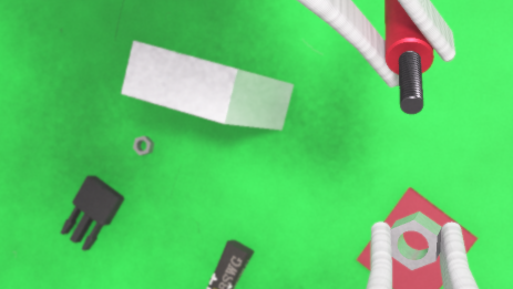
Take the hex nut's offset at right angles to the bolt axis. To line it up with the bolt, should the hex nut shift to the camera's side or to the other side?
the other side
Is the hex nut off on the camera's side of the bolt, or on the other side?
the camera's side
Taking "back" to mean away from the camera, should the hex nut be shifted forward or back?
back
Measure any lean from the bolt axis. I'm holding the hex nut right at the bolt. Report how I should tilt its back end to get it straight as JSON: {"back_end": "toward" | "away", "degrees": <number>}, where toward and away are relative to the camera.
{"back_end": "away", "degrees": 28}
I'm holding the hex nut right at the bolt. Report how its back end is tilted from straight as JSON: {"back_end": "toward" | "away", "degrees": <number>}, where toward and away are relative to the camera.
{"back_end": "toward", "degrees": 28}
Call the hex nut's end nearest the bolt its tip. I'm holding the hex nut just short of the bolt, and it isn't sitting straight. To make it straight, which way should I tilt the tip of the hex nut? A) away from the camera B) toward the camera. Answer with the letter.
B
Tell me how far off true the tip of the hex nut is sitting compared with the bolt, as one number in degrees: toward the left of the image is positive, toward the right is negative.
-14°
